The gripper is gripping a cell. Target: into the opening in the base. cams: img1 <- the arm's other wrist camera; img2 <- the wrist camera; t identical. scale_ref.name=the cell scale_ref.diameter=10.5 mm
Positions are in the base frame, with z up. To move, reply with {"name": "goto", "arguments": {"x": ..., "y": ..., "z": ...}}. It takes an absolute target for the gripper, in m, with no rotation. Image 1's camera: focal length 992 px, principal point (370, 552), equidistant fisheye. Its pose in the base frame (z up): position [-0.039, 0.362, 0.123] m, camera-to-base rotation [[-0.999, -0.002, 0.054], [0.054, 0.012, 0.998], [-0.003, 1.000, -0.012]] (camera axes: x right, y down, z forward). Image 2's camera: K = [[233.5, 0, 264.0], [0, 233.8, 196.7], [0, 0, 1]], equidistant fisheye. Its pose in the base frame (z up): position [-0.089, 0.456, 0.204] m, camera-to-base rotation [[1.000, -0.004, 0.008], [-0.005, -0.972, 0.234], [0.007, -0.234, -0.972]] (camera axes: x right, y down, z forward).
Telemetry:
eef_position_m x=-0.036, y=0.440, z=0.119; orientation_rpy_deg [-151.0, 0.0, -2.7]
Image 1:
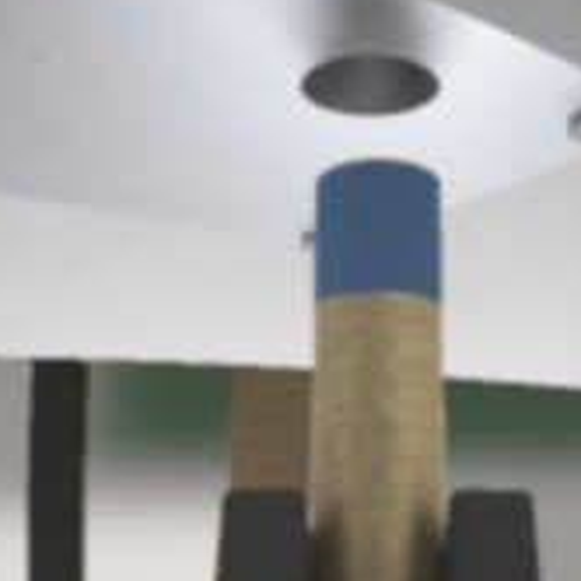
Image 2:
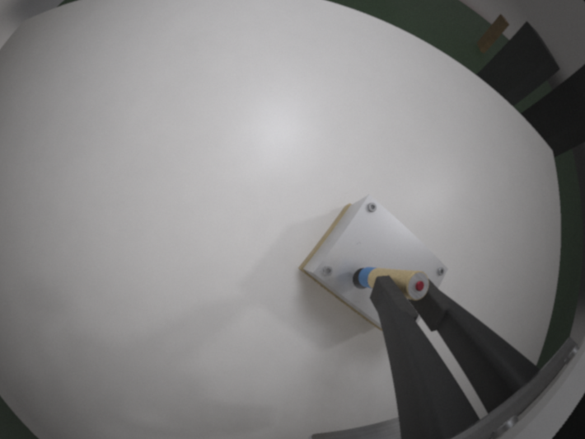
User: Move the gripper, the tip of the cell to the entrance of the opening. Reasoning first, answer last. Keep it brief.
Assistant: Now at x=-0.036, y=0.440, z=0.119
Move by x=0.001, y=-0.002, z=-0.008
x: -0.036 + 0.001 = -0.035
y: 0.440 - 0.002 = 0.438
z: 0.119 - 0.008 = 0.111
=> {"name": "goto", "arguments": {"x": -0.035, "y": 0.438, "z": 0.111}}
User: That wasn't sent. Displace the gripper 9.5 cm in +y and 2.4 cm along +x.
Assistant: {"name": "goto", "arguments": {"x": -0.012, "y": 0.535, "z": 0.119}}
